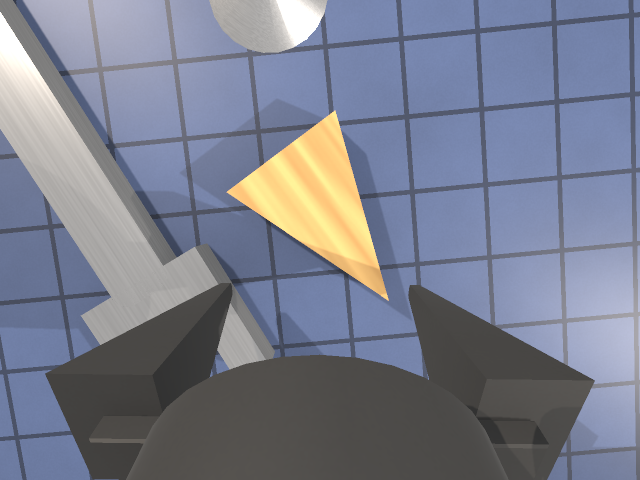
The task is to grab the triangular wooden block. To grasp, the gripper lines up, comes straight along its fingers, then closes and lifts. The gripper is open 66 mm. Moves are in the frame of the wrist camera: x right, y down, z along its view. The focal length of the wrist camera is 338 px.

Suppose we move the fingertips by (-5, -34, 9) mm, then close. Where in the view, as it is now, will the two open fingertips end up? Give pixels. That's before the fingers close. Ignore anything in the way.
(226, 200) and (391, 201)

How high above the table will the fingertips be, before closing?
10 mm

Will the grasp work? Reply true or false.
true

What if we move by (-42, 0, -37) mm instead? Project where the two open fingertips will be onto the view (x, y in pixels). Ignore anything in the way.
(33, 308) and (285, 311)
